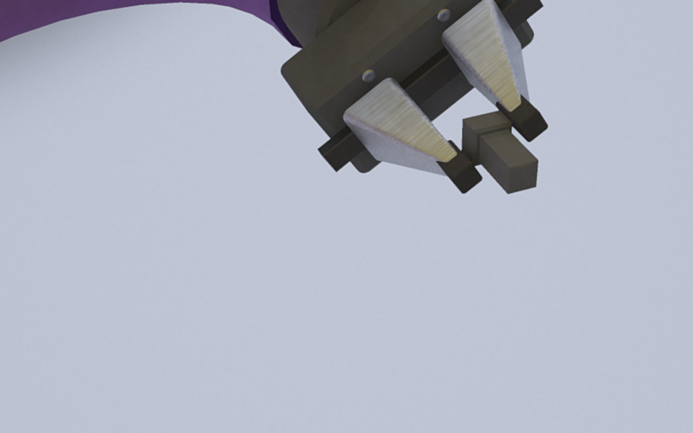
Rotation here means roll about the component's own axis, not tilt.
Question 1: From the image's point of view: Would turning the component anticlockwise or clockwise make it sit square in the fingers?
anticlockwise

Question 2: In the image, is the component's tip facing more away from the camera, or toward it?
toward
